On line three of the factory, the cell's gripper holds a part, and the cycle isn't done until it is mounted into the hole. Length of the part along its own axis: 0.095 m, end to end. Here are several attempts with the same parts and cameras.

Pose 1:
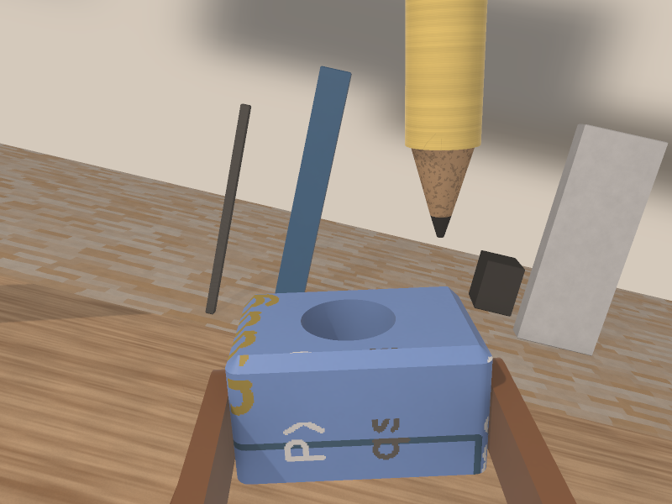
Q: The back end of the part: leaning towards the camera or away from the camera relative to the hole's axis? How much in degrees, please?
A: 0 degrees
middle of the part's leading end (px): (440, 236)
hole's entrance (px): (348, 318)
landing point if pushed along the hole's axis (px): (439, 293)

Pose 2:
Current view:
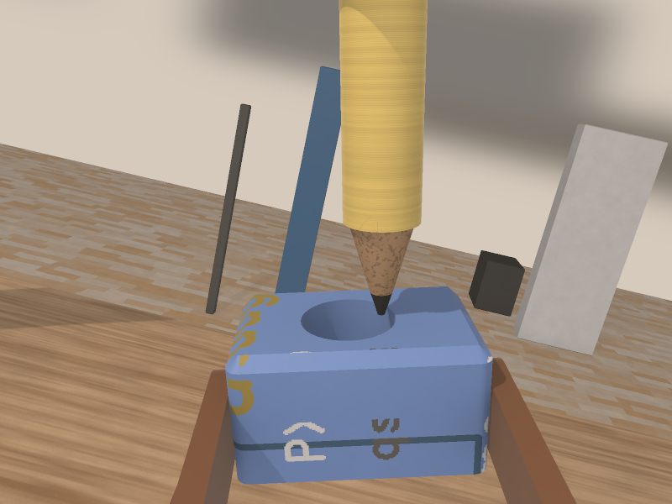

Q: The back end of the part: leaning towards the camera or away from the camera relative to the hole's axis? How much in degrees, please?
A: 0 degrees
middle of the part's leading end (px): (381, 313)
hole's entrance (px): (348, 318)
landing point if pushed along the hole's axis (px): (381, 314)

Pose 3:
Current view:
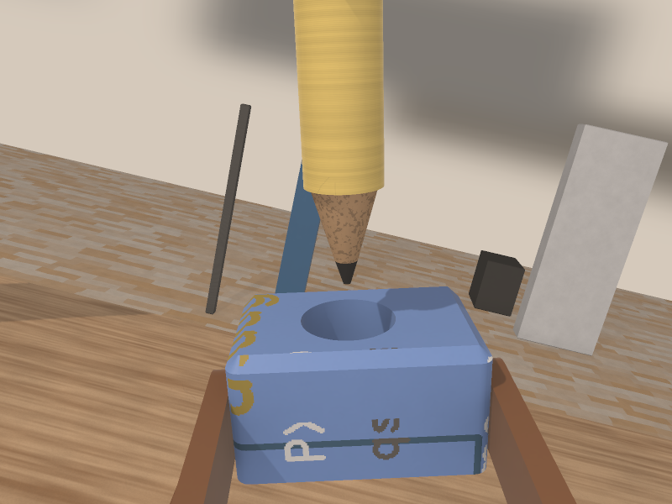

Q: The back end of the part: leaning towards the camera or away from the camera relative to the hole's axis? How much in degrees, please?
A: 0 degrees
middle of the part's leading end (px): (347, 282)
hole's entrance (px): (348, 318)
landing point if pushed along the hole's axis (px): (348, 318)

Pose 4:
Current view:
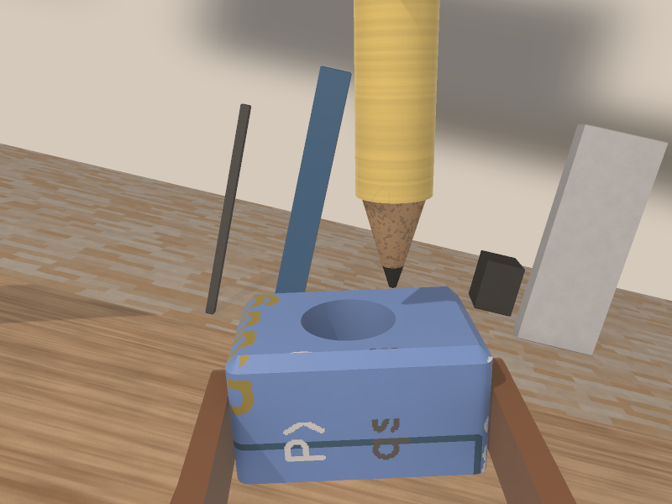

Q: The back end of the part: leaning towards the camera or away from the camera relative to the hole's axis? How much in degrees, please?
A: 0 degrees
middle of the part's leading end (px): (392, 286)
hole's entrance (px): (348, 318)
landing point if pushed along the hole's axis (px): (392, 306)

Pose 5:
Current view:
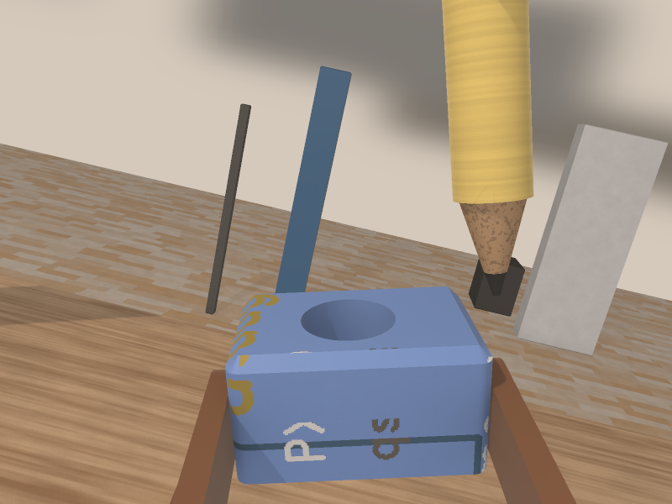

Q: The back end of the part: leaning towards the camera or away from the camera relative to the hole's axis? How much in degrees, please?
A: away, 7 degrees
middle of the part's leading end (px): (496, 294)
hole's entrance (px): (348, 318)
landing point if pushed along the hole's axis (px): (495, 312)

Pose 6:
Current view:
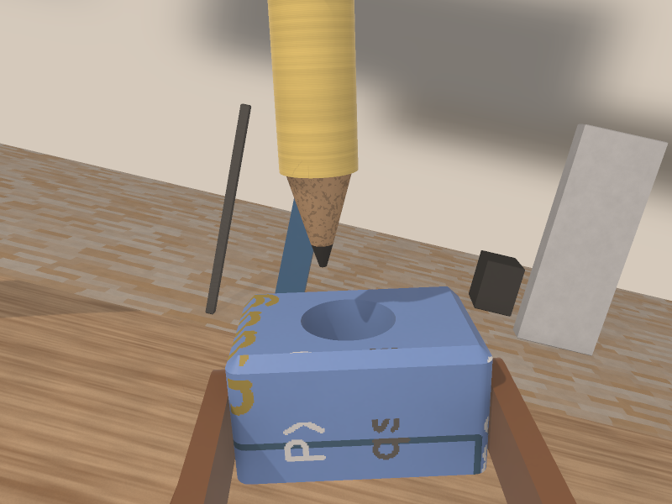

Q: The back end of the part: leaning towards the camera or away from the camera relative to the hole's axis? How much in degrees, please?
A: 0 degrees
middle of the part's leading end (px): (323, 266)
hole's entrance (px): (348, 318)
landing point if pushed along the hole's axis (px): (325, 311)

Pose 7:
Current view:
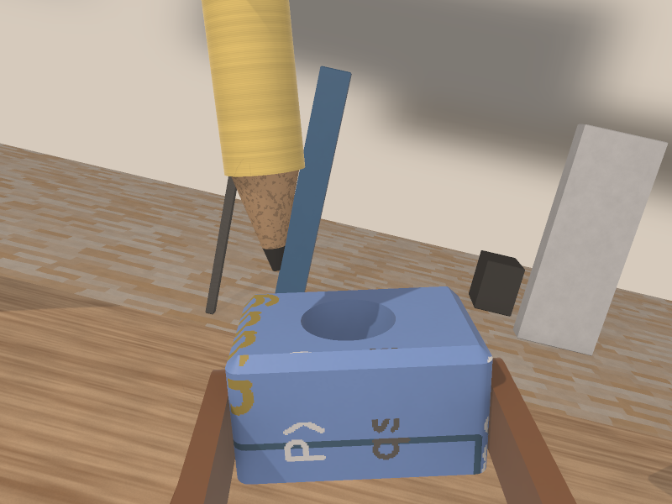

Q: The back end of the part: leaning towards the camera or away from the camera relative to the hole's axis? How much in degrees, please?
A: away, 4 degrees
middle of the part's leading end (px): (276, 270)
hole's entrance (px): (348, 318)
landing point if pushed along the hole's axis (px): (280, 320)

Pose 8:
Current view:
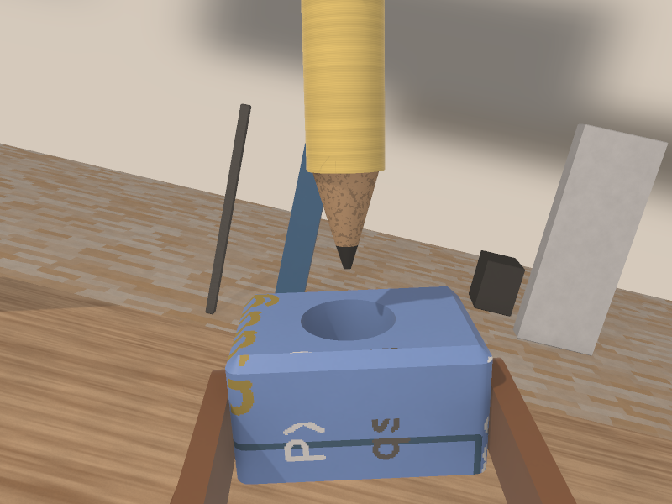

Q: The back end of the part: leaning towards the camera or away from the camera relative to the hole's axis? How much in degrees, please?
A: away, 6 degrees
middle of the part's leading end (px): (347, 268)
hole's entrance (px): (348, 318)
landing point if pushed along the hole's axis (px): (348, 313)
